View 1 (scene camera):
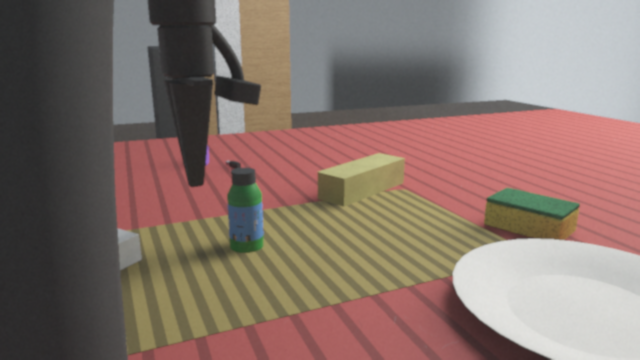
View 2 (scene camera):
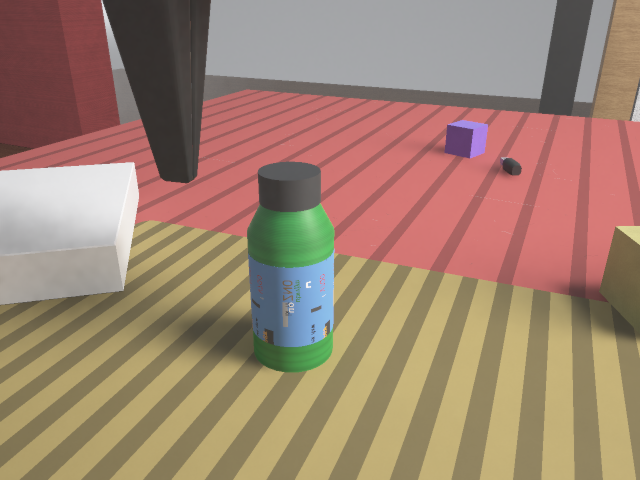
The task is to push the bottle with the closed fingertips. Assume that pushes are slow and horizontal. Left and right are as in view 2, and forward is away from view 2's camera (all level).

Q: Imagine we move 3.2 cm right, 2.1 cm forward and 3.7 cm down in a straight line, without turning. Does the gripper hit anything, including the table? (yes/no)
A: no
